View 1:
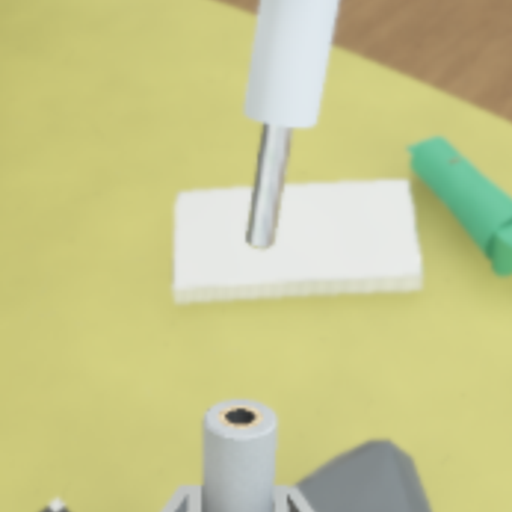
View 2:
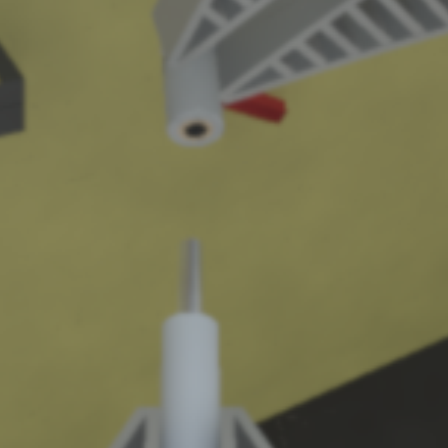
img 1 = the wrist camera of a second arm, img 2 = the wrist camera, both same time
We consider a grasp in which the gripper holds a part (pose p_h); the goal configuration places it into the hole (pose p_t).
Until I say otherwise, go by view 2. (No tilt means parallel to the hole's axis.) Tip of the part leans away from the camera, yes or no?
Yes
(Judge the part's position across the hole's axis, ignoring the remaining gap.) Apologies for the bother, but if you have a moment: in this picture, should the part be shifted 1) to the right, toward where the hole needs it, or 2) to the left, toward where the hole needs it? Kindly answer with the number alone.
1
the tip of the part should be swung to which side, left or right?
left
